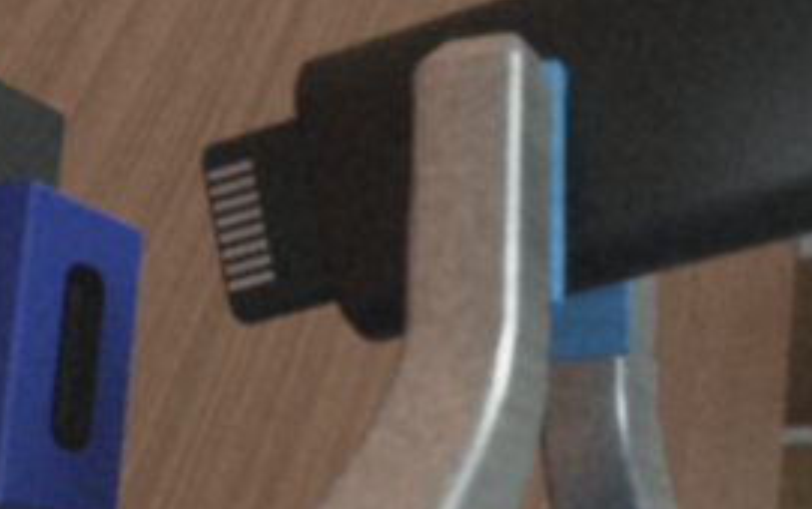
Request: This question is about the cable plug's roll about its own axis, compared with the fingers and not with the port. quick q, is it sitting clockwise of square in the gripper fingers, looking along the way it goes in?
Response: no
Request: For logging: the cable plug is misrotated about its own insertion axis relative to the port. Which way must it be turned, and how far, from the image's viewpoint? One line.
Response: clockwise 13 degrees
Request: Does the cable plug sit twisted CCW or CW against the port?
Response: It sits twisted 13° CCW.
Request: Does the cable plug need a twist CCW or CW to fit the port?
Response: It needs a 13° twist CW.
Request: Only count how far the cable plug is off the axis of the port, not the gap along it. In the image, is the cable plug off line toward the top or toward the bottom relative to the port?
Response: Toward the top
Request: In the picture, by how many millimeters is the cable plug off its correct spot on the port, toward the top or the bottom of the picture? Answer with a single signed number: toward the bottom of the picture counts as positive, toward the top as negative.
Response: -7.7 mm
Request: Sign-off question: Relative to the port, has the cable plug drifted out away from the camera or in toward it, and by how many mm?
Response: Out away from the camera, 2.3 mm
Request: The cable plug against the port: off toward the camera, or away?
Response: away
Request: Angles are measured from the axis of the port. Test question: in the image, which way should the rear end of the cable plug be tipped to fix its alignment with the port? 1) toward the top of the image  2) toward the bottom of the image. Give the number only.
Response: 2
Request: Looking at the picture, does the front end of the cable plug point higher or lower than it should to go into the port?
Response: lower
